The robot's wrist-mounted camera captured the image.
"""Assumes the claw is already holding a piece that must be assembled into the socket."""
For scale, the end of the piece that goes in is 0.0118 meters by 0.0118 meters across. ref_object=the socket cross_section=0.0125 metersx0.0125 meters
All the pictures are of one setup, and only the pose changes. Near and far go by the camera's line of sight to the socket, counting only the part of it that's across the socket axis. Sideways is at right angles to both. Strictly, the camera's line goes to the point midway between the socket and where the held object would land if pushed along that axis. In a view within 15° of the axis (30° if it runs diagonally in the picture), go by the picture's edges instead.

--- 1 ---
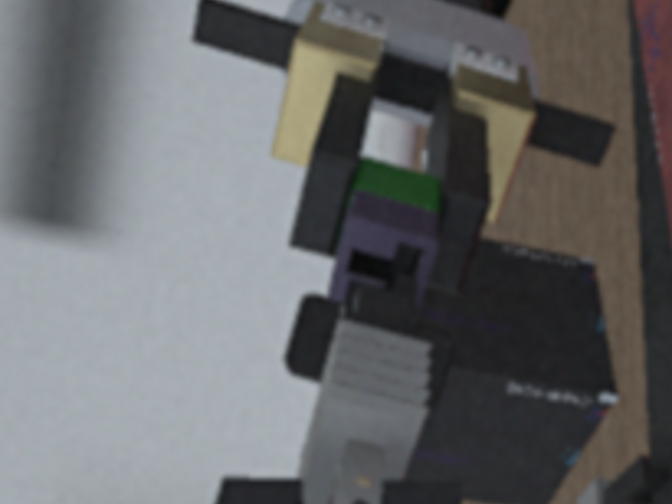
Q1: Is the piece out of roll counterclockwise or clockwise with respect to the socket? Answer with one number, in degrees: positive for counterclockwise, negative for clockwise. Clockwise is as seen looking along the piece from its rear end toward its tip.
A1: 0

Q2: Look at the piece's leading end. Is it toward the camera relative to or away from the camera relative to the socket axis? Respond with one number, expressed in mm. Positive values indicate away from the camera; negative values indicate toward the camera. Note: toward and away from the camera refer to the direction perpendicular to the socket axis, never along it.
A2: 0

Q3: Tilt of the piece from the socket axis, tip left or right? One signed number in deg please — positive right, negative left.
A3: 0

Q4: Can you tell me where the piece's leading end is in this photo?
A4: (377, 295)

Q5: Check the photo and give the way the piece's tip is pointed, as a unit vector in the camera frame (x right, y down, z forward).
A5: [0.03, -0.59, 0.81]

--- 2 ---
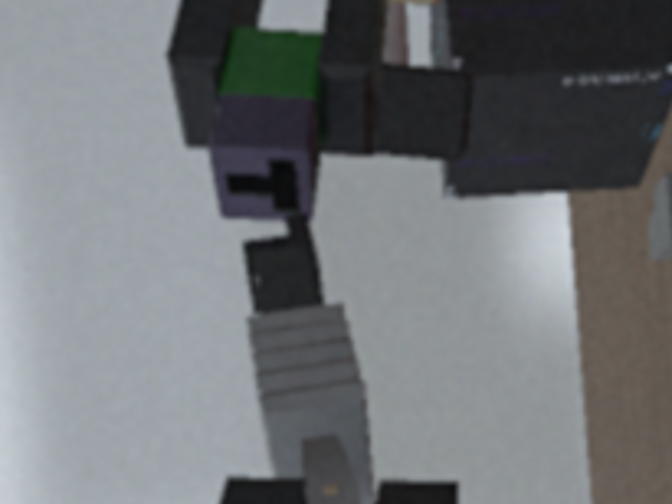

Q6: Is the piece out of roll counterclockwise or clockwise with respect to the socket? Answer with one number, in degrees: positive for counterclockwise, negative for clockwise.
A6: 2

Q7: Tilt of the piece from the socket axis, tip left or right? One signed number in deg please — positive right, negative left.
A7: -11

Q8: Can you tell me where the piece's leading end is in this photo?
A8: (276, 245)

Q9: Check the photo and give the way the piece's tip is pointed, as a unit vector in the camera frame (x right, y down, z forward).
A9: [-0.21, -0.70, 0.69]

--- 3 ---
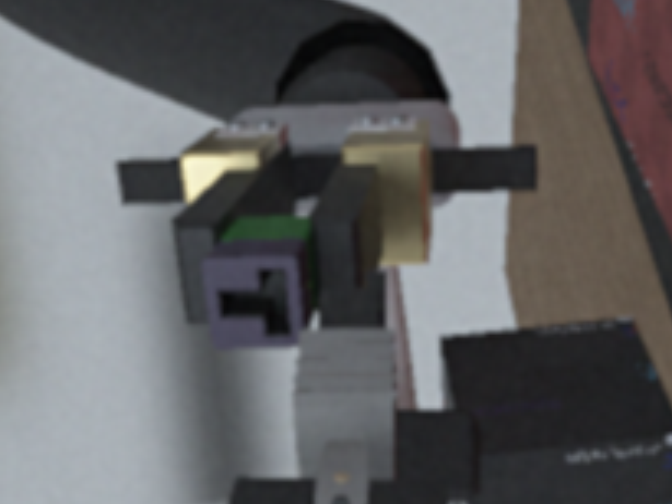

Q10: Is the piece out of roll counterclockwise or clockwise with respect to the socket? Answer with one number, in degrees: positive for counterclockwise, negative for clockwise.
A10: -3

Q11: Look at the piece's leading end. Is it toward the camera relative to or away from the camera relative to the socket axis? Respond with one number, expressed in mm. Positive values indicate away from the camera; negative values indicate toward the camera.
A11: -10

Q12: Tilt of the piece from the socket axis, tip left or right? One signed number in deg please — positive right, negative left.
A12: -8

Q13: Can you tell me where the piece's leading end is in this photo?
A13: (354, 298)

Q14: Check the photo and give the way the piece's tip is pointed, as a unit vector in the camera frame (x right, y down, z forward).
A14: [-0.03, -0.58, 0.81]

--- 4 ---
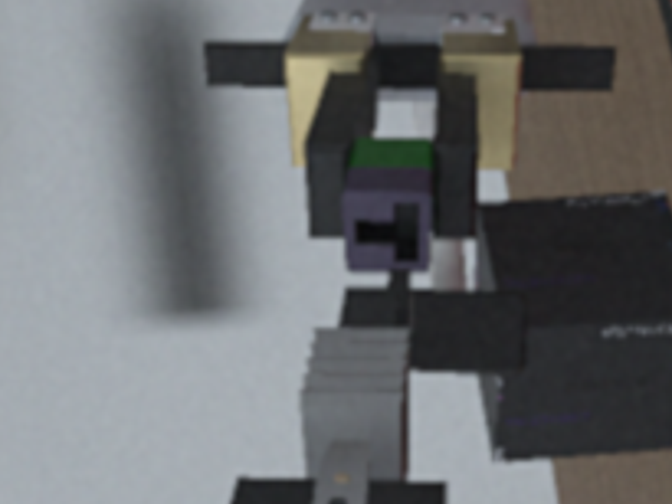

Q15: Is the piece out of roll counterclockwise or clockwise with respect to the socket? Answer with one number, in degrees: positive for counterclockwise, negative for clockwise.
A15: 0

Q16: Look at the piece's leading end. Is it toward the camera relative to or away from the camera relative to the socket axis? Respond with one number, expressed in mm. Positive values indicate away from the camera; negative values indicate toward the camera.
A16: 0

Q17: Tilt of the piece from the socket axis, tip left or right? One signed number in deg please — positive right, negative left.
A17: 0

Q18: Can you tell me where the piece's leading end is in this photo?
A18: (378, 296)

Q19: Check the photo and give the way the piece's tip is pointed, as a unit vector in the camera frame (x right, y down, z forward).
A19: [0.03, -0.59, 0.81]

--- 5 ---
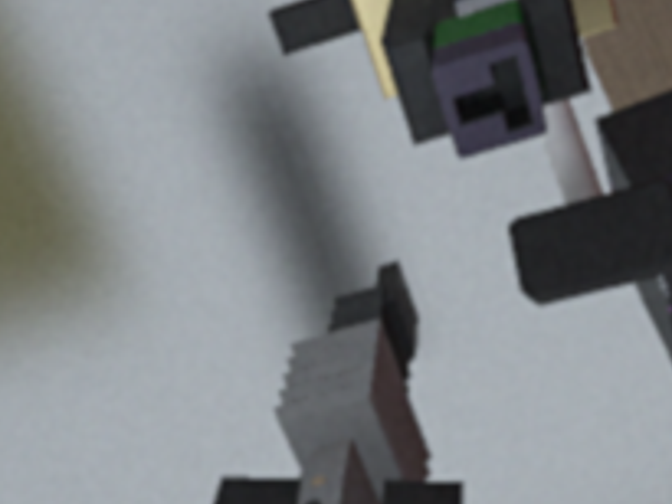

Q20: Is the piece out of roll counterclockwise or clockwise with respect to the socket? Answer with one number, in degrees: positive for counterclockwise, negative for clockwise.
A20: 0

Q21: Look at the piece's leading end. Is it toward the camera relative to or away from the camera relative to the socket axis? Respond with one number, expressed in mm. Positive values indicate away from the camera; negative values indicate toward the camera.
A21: 29

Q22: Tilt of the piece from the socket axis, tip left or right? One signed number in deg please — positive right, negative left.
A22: 0

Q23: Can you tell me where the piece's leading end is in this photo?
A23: (378, 296)

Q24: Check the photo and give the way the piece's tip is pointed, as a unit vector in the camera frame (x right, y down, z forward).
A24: [0.03, -0.59, 0.81]

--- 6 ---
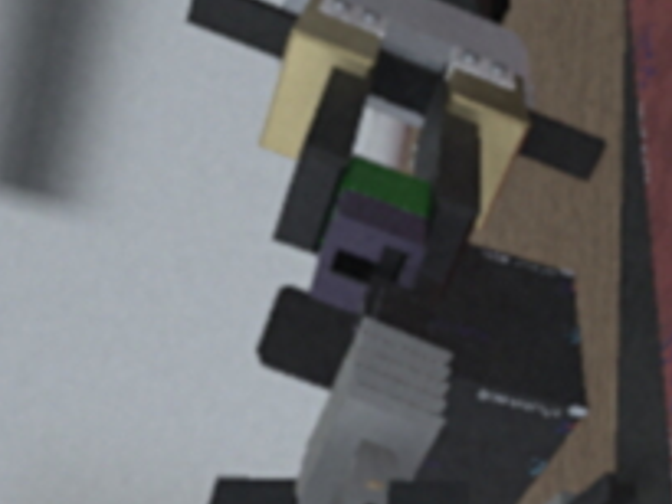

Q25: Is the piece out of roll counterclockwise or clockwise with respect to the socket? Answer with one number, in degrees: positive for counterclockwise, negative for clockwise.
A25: -3

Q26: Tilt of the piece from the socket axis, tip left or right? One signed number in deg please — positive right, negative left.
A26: 2

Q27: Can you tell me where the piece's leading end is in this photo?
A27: (398, 295)

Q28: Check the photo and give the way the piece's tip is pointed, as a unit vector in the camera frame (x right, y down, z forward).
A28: [0.08, -0.59, 0.80]

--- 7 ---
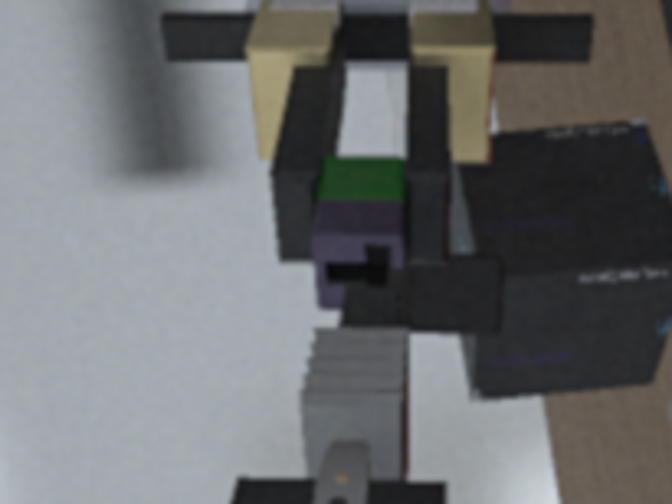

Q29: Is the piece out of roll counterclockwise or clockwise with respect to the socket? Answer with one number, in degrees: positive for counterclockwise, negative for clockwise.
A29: 0

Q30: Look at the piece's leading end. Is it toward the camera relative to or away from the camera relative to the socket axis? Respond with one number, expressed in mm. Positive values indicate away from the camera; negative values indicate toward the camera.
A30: -7

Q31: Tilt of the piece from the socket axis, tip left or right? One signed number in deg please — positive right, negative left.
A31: 2

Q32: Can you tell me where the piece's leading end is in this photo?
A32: (378, 296)

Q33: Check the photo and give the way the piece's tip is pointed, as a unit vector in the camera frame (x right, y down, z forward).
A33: [0.03, -0.59, 0.81]

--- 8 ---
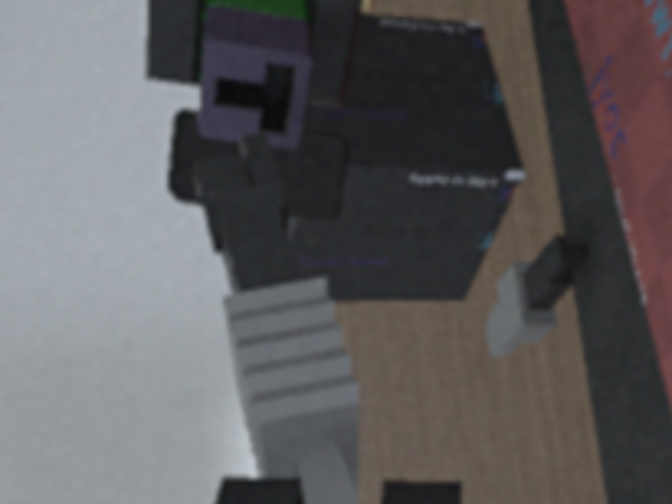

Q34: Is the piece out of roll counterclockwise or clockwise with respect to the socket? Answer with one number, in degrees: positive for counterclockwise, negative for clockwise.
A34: 12

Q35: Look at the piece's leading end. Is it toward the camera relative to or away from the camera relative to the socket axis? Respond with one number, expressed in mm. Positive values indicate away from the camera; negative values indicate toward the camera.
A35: 2

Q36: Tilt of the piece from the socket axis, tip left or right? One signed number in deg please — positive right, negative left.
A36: -11

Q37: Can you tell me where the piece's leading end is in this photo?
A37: (230, 165)

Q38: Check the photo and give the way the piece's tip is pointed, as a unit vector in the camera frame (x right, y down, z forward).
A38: [-0.28, -0.84, 0.46]
